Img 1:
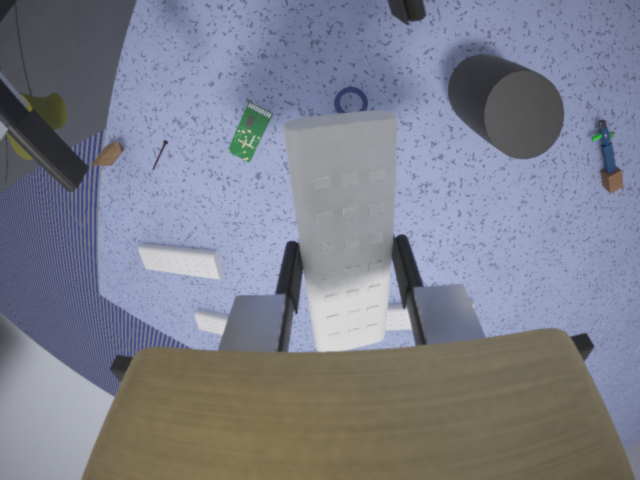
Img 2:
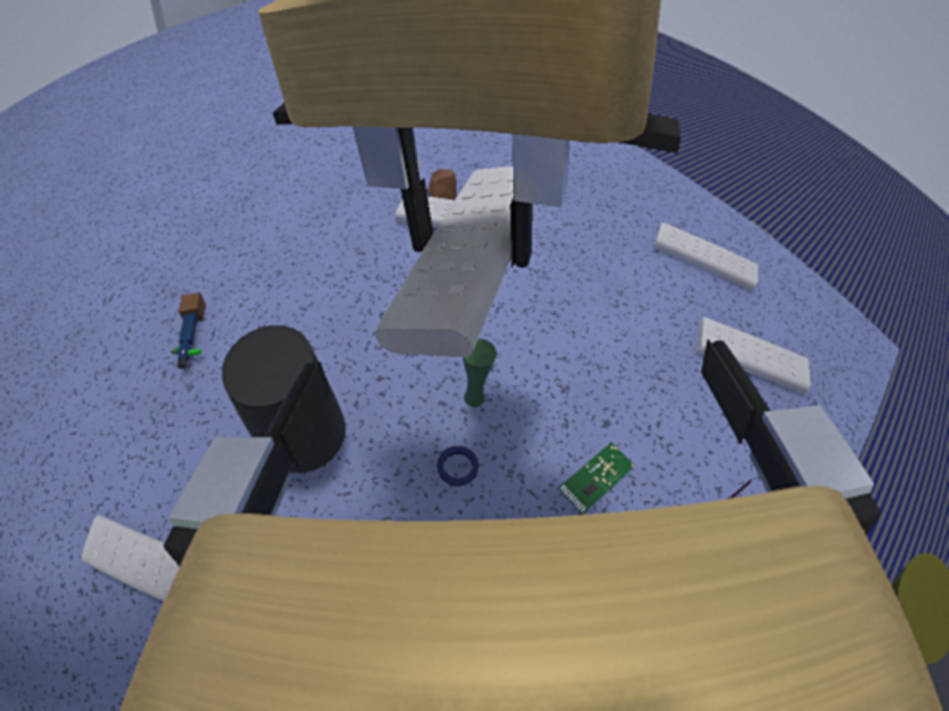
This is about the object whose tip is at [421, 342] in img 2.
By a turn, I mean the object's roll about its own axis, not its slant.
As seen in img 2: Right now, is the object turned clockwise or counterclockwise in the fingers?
counterclockwise
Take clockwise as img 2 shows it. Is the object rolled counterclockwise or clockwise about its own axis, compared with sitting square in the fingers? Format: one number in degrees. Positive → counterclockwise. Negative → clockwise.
+13
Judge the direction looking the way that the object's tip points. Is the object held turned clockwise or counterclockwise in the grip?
clockwise
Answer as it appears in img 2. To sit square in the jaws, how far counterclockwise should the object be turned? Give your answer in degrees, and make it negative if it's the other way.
-13
